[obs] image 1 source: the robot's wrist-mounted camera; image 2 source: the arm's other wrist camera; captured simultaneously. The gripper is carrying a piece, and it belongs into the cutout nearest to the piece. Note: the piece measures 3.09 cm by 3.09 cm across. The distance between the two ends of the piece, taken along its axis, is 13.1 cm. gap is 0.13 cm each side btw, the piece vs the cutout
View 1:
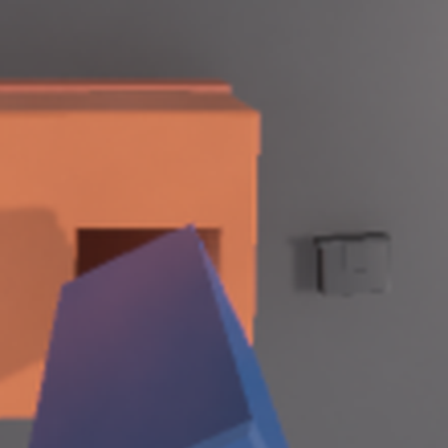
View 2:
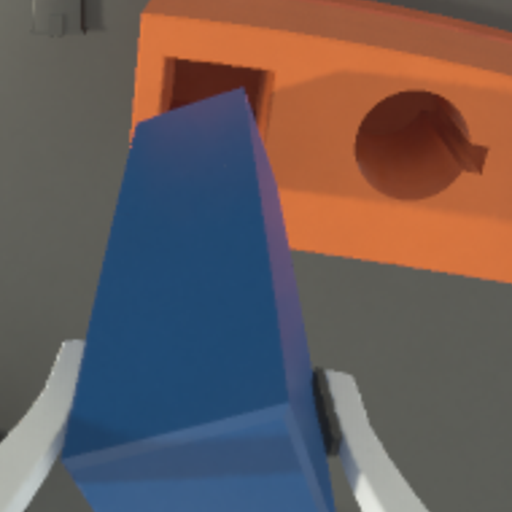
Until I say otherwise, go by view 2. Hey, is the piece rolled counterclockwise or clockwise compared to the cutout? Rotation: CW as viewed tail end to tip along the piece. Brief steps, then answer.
Across its tip, its midline runs from (160,167) to (256,137)
Matched to the cutout, that would run from (157,146) to (258,158)
So it's rolled about 26° counterclockwise
=> Counterclockwise

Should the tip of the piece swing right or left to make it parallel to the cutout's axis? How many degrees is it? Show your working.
Tip at (208,152)
50 mm back along its center line: (208,235)
If it were straight, that would be at (199,233)
The difference has a component of 9.3 px right
At about 4.51 px/mm, that's 9.3 / 4.51 = 2.1 mm
Its tail end leans asin(2.1 / 50) = 2° that way, so its tip points left
=> Right, 2°

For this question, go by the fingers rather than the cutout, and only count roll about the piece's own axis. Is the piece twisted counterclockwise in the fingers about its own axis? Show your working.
Across its tip, its midline runs from (160,167) to (256,137)
Square in the fingers, that would run from (157,146) to (258,158)
So it's rolled about 27° counterclockwise
=> Yes

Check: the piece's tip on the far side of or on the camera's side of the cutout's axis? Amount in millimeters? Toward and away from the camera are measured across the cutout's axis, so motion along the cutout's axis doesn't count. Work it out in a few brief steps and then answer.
View 2: tip at (208,152), cutout at (213,115)
View 1: tip at (157,316), cutout at (147,298)
Let g be the gap along the axis, d the offset away from view 2's camera, and s the offset to the right in view 2
s ≈ -0.6 mm
In view 2 it looks 10.5 mm out along the axis: 0.32 g + 0.95 d = 10.5
In view 1 it looks 4.2 mm out along the axis: 0.24 g - 0.95 d - 0.22 s = 4.2
Solving: g = 26.0 mm, d = 2.3 mm
=> Far side, 2.3 mm
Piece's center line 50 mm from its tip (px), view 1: (165,385)
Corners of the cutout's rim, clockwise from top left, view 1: (75,228), (220,228), (217,366), (76,367)
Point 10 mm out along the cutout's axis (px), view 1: (150,308)
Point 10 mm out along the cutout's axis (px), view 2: (212,125)
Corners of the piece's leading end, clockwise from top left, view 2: (142,123), (240,91), (271,180), (178,209)
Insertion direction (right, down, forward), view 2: [0.06, -0.59, 0.80]
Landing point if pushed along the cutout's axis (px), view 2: (211,122)
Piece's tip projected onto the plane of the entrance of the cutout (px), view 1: (150,288)
